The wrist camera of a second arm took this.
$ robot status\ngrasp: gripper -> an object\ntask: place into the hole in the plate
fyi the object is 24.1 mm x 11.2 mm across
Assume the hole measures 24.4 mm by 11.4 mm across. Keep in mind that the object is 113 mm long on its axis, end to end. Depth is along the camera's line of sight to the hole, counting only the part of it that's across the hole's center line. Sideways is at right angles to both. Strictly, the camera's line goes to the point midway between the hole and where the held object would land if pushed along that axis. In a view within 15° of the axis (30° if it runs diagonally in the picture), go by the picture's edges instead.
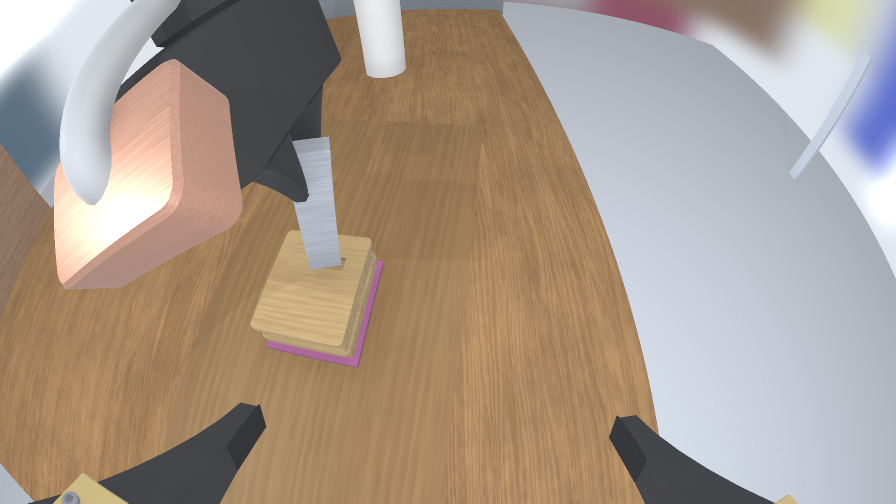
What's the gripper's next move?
Tilt the object's rear end 9° to the left and 7° away from the viewer, pivoting on its leading end. Roll it 25° clockwise, as seen from its rear end. Shift the object 3.0 mm to the right and 1.2 mm away from the viewer. Then guide it straight in.

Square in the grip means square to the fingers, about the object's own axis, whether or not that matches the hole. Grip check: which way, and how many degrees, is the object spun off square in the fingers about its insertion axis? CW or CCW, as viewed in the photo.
CCW 24°

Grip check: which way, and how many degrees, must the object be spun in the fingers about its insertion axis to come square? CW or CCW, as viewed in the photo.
CW 24°

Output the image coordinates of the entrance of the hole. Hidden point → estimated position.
(330, 262)

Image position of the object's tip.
(325, 261)

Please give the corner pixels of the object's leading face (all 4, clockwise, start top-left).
(309, 257), (339, 253), (341, 265), (310, 269)

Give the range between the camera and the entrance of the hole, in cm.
27.5 cm

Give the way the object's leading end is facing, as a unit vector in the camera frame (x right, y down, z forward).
[-0.19, 0.55, 0.81]

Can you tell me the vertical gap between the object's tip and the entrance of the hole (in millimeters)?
5.5 mm

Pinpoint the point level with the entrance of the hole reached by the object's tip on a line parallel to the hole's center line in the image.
(327, 265)

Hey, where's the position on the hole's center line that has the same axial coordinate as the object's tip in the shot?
(328, 258)

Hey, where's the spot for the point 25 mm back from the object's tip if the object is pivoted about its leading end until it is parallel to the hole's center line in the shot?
(315, 242)
